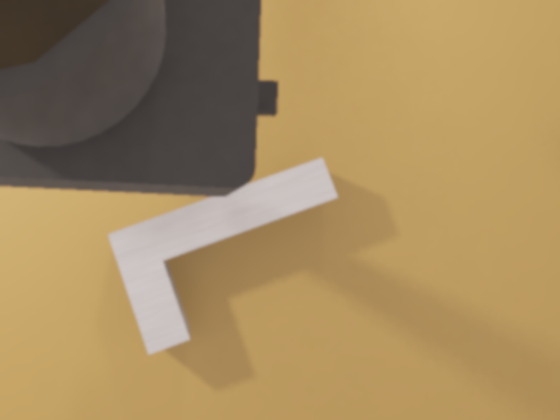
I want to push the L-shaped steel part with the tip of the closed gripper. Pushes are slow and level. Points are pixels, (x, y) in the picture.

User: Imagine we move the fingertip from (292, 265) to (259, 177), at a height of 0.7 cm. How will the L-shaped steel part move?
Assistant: It slides, and turns counterclockwise by about 25° (seen from above).
